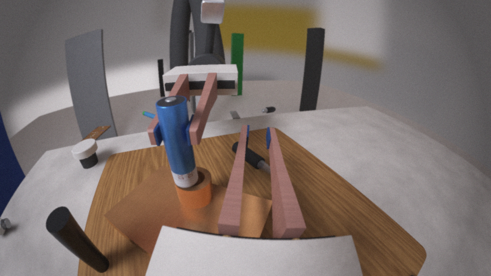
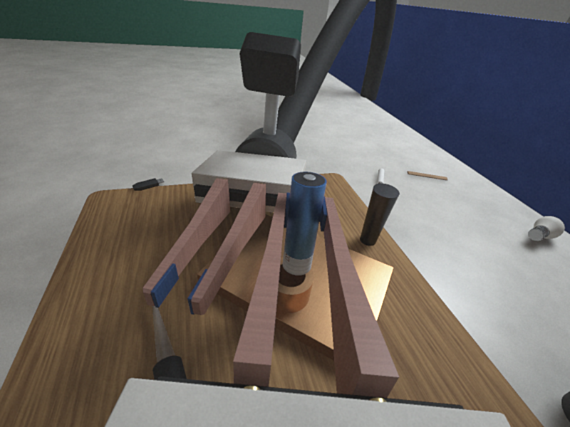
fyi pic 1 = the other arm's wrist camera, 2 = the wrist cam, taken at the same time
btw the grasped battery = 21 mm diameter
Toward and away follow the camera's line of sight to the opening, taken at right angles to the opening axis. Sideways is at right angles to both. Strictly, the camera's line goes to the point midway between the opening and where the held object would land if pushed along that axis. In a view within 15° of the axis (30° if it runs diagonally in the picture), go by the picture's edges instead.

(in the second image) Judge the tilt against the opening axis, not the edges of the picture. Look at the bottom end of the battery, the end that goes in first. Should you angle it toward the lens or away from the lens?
away
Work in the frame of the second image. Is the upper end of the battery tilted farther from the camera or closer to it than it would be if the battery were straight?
farther
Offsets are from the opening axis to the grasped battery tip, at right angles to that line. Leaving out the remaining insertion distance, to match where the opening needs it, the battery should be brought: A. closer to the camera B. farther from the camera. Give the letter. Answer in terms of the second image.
A
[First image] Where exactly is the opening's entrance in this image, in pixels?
(192, 177)
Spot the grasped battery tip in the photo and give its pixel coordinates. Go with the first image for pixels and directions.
(186, 178)
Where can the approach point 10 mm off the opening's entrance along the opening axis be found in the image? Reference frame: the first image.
(191, 169)
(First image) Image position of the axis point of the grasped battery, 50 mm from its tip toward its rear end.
(175, 127)
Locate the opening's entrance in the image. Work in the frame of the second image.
(290, 274)
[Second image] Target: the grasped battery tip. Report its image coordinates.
(296, 265)
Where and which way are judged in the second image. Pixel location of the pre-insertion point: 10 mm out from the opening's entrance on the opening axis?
(291, 265)
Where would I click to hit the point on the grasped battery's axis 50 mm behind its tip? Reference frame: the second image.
(305, 207)
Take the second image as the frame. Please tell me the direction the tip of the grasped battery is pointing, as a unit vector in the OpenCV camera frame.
[-0.08, 0.83, 0.55]
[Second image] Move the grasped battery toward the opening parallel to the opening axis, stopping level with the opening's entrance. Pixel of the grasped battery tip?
(296, 268)
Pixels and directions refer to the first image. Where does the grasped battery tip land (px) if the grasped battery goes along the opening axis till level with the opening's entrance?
(187, 182)
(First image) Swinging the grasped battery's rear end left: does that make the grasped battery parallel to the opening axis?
no
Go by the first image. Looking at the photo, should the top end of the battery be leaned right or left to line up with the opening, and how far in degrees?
Right, 2°
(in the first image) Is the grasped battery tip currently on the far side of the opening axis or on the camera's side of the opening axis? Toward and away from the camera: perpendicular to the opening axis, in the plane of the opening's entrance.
camera's side
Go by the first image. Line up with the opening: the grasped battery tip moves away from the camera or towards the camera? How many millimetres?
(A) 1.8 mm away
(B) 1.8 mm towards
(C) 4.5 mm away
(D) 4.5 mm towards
C
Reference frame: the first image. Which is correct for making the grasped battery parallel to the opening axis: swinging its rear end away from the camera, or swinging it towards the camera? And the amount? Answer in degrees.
away, 5°
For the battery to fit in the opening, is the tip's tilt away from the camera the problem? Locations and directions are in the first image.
Yes
